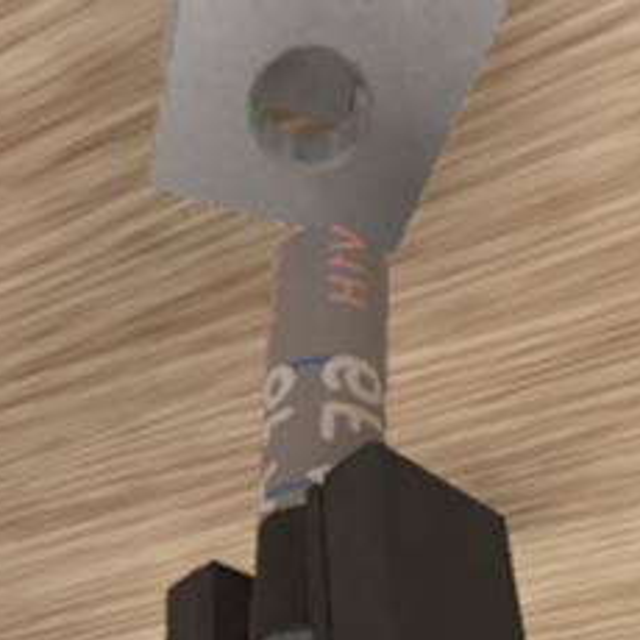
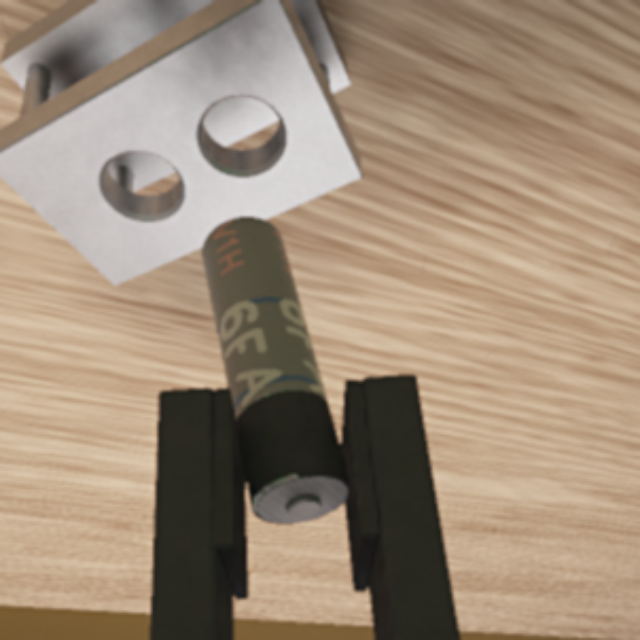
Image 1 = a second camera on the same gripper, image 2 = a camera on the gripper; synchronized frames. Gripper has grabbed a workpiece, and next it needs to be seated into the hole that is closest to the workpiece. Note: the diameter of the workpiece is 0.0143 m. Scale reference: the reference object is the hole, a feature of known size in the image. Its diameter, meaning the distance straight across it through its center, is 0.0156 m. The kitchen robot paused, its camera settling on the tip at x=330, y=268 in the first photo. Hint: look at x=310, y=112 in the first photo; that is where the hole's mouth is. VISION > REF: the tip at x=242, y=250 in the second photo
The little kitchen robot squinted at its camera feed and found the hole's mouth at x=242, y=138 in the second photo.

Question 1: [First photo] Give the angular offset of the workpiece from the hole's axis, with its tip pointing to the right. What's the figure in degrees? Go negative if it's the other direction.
4

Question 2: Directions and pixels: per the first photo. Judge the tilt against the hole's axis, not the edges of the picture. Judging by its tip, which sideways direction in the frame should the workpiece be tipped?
Left
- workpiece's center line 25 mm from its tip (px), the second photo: x=269, y=362
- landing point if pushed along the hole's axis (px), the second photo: x=238, y=131

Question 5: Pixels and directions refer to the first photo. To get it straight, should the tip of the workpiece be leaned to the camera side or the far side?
Lean it 8° to the far side.
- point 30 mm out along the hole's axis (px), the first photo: x=317, y=263
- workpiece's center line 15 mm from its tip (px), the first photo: x=327, y=371

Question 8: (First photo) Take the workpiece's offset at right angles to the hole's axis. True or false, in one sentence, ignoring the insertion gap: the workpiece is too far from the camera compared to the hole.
True, it is too far from the camera.

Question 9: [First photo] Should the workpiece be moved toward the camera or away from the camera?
toward the camera
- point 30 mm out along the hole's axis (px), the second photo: x=246, y=256
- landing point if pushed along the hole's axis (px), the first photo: x=322, y=117
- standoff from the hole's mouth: 30.1 mm
